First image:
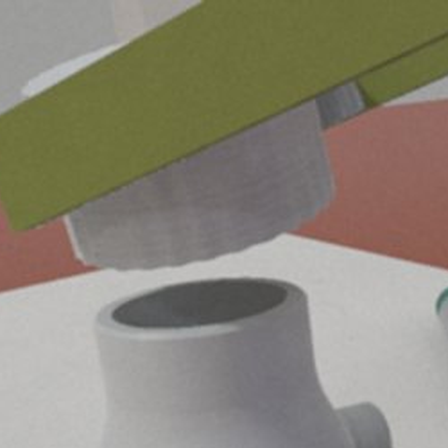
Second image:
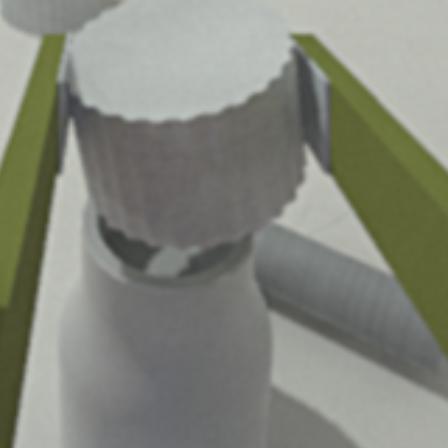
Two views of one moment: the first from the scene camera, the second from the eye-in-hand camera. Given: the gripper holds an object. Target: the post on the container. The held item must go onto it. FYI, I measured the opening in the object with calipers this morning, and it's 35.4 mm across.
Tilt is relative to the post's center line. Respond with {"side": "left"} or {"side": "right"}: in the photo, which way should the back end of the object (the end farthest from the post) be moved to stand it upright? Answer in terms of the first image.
{"side": "right"}
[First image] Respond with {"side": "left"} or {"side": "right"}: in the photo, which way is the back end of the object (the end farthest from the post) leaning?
{"side": "left"}
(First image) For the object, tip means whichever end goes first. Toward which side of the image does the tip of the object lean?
Right
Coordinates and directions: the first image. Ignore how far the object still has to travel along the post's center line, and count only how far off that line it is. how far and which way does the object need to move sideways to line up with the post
3 mm left
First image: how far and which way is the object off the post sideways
3 mm right
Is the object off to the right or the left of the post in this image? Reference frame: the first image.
The right
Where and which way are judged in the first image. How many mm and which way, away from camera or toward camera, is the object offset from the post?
4 mm away from the camera.
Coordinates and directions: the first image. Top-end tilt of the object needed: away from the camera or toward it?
The top end needs tilting 6° away from the camera.
